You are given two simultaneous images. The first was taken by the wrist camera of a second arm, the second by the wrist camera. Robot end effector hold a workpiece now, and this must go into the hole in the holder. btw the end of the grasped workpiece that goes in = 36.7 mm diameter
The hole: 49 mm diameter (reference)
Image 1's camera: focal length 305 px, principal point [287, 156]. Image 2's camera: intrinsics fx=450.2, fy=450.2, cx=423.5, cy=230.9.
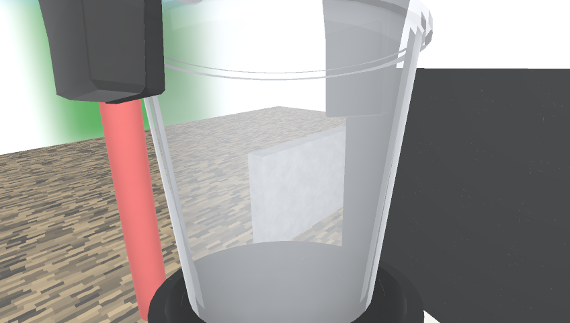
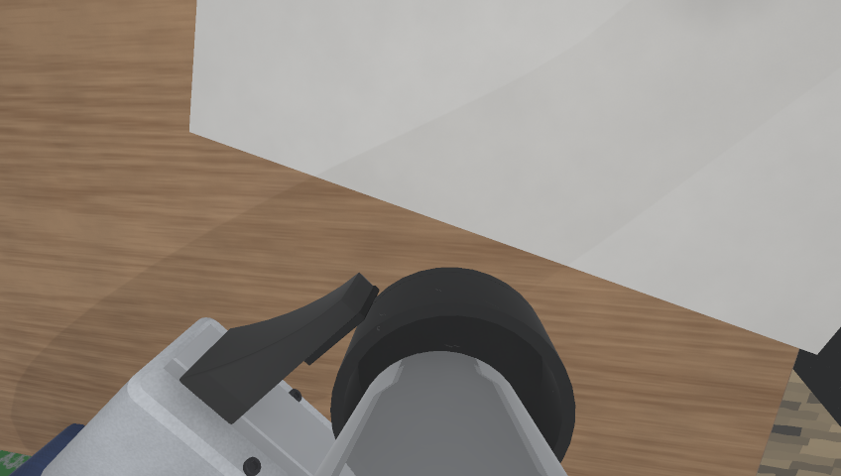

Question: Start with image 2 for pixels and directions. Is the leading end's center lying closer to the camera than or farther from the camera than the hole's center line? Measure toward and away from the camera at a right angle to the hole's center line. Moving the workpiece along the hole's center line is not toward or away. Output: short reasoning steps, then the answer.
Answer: Image 2: leading end at [440, 427], hole at [451, 417]
Image 1: leading end at [281, 281], hole at [286, 284]
Let g be the gap along the axis, d the offset away from image 2's camera, and s the offset to the right in image 2
s ≈ -2.6 mm
In image 2 it looks 1.9 mm out along the axis: 0.58 g + 0.82 d + 0.02 s = 1.9
In image 1 it looks 0.6 mm out along the axis: 0.89 g - 0.3 d + 0.33 s = 0.6
Solving: g = 2.0 mm, d = 1.0 mm
Answer: Farther
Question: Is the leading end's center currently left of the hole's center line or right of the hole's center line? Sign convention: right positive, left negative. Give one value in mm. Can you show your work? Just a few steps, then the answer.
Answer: Leading end at [440, 427], hole at [451, 417]
Gap along the axis ≈ 2.0 mm
Pushed straight in, it lands at [440, 421]
Its miss has a component of 11.5 px left
Scale that way ≈ 4.46 px/mm
Offset = 11.5 / 4.46 = 2.6 mm
Answer: -2.6
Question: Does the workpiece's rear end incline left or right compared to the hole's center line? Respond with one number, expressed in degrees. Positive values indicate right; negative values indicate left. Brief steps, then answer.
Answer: Leading end at [440, 427]
10 mm back along its center line: [440, 459]
If it were straight, that would be at [440, 459]
The difference has a component of 0.0 px right
At about 5.03 px/mm, that's 0.0 / 5.03 = 0.0 mm
Its rear end leans asin(0.0 / 10) = 0° that way
Answer: 0
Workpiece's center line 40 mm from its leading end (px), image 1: [278, 86]
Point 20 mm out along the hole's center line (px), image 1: [285, 193]
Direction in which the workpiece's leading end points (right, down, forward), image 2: [0.03, -0.22, 0.97]
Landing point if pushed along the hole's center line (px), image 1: [281, 290]
